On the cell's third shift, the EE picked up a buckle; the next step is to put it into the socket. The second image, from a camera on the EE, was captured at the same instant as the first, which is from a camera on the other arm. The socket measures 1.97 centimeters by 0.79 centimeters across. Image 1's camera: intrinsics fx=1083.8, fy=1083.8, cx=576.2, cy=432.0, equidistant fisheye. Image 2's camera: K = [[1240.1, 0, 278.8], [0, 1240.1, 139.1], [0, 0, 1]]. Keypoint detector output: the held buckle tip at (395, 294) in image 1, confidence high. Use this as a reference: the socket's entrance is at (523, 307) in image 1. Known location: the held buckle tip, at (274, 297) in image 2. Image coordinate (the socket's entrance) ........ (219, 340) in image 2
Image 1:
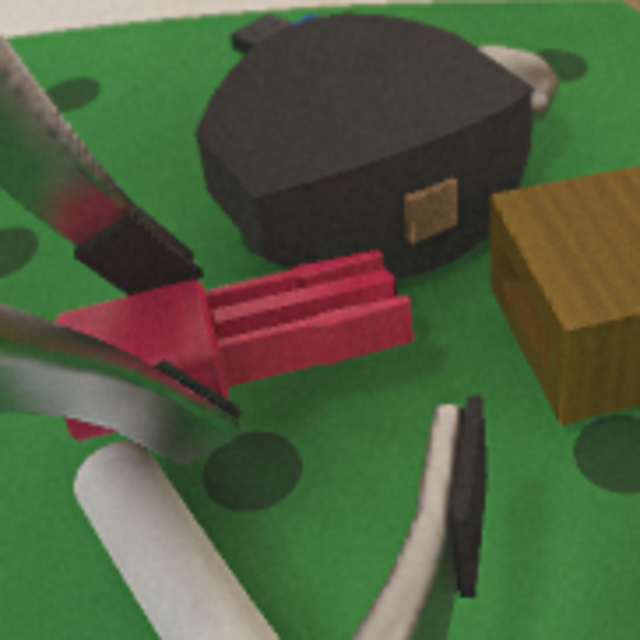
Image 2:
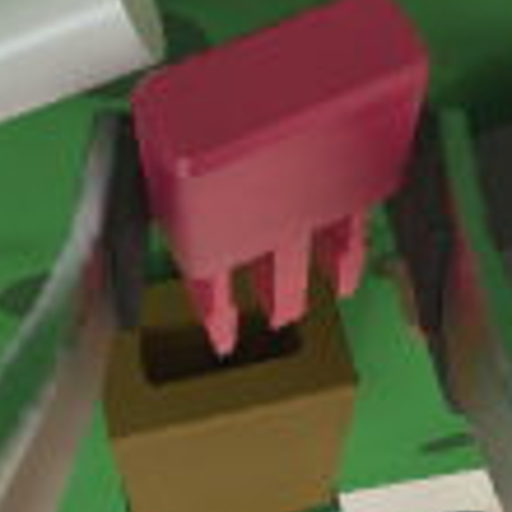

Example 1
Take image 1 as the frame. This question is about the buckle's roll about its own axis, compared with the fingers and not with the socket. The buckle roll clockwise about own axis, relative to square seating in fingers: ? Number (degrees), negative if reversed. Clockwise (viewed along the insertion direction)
-26

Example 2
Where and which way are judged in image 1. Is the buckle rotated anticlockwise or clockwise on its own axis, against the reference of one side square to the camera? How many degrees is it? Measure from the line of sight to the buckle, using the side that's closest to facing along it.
30 degrees clockwise

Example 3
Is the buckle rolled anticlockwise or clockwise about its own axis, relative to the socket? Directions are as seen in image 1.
anticlockwise

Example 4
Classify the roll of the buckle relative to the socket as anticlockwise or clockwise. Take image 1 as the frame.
anticlockwise

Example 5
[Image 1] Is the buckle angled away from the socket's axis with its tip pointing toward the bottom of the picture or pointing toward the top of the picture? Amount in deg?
0 degrees

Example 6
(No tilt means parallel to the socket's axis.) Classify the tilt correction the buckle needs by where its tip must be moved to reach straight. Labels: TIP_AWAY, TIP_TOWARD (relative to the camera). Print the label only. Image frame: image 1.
TIP_TOWARD

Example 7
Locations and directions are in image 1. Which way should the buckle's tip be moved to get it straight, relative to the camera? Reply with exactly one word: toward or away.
toward

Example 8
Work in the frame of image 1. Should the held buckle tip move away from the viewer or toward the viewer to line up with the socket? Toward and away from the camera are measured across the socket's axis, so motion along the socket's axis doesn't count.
toward

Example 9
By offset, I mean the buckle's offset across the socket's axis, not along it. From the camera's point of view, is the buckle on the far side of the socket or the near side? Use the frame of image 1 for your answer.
The far side

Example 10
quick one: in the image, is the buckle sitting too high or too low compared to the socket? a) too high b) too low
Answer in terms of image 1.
a

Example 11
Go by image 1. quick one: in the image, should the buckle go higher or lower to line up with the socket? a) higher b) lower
b
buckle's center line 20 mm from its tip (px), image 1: (259, 326)
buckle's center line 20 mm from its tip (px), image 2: (277, 224)
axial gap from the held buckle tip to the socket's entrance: 1.8 cm
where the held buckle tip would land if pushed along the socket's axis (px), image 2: (271, 351)
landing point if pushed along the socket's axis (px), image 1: (510, 267)

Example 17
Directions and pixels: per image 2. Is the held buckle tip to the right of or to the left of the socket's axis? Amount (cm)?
0.6 cm right
